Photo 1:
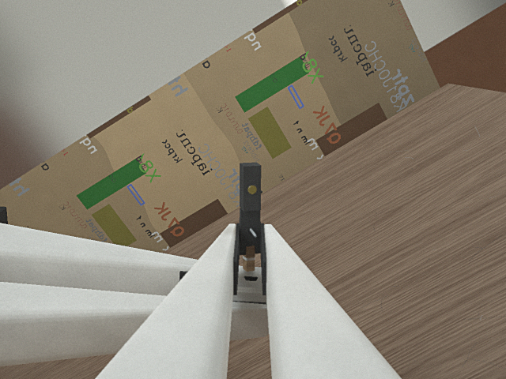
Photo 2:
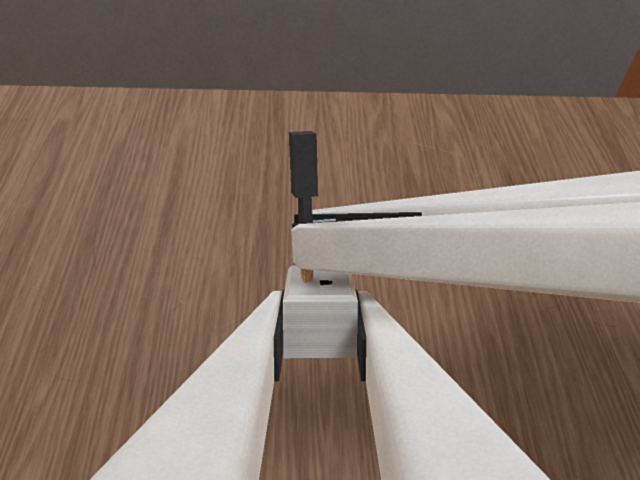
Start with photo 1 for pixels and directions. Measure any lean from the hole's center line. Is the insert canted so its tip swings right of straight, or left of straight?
Right
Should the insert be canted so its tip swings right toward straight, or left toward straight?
Left
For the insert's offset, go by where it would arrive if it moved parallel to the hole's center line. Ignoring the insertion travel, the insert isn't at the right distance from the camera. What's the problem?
It's too far from the camera.
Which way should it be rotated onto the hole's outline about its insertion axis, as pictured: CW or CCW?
CW
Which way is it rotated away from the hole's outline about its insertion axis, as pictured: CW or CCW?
CCW
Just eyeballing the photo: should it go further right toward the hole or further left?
It should go further right.
